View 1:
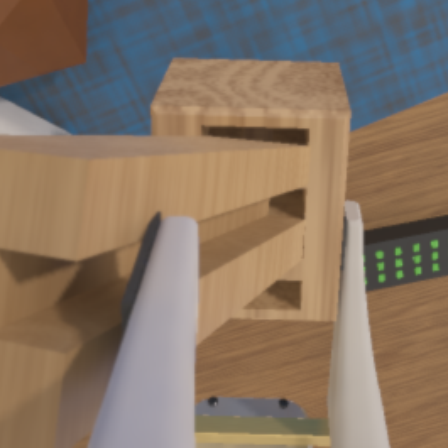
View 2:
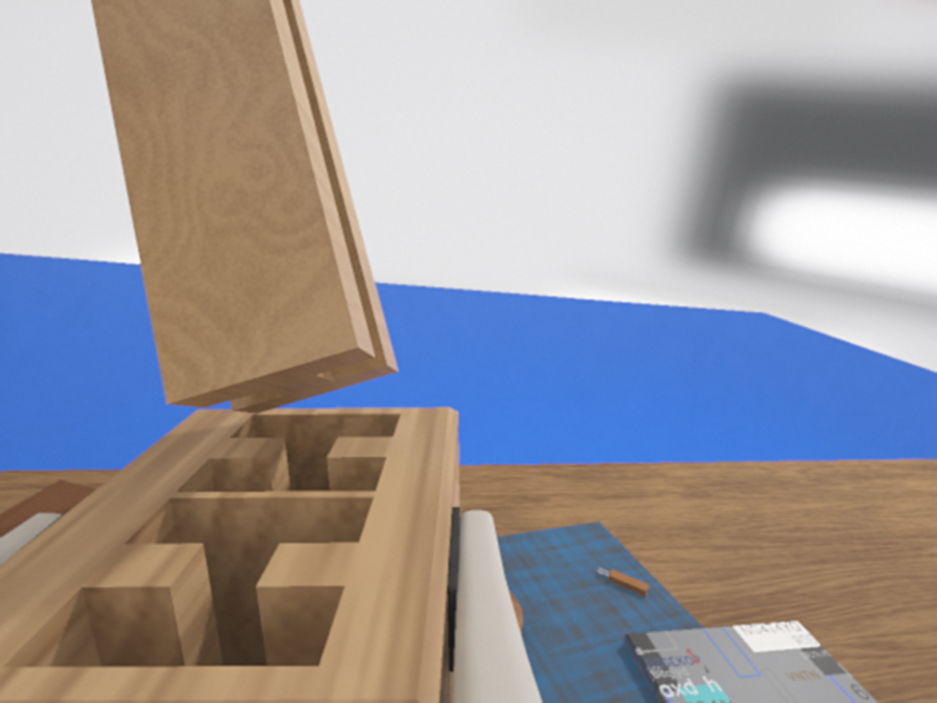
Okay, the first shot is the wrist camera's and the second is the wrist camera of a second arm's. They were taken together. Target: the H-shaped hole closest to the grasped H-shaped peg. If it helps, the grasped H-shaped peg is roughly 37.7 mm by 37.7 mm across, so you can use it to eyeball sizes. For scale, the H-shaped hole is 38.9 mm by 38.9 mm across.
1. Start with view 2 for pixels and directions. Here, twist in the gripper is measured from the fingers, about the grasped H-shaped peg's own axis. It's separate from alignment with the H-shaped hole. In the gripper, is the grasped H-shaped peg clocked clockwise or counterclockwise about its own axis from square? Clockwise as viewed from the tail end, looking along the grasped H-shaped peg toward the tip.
Clockwise
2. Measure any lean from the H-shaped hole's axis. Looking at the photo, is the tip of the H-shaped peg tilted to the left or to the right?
To the right.
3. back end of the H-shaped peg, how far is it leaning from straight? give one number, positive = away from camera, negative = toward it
+29°
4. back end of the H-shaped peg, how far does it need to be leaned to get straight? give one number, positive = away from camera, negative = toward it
-29°
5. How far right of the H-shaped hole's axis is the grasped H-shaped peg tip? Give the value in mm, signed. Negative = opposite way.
0
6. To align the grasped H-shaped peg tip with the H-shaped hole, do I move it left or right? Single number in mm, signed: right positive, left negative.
0
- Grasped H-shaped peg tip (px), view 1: (253, 195)
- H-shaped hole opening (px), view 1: (254, 174)
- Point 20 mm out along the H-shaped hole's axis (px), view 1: (252, 204)
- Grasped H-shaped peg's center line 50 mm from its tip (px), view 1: (198, 211)
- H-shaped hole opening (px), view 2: (304, 447)
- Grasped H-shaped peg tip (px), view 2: (299, 385)
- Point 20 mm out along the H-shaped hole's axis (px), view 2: (296, 362)
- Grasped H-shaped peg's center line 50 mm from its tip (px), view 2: (252, 182)
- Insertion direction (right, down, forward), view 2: [0.01, 0.96, 0.28]
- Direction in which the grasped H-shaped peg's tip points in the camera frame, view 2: [0.28, 0.95, -0.17]
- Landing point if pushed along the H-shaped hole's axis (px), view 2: (306, 446)
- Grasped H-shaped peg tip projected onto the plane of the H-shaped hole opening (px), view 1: (255, 174)
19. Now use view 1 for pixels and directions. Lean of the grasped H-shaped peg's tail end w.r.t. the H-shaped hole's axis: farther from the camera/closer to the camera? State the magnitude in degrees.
Closer, 25°
